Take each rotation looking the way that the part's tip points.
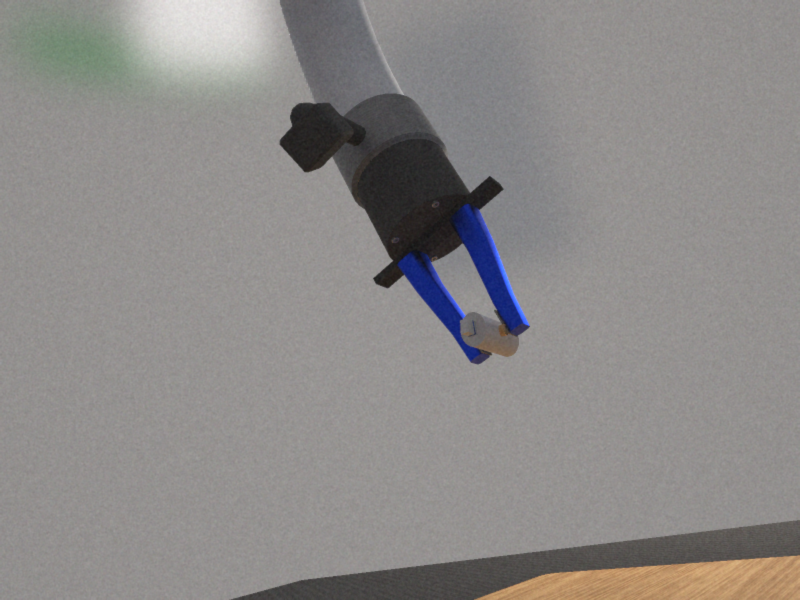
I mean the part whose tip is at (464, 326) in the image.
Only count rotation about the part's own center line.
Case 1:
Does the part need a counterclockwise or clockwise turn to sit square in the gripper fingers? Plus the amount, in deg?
Clockwise, 19 deg
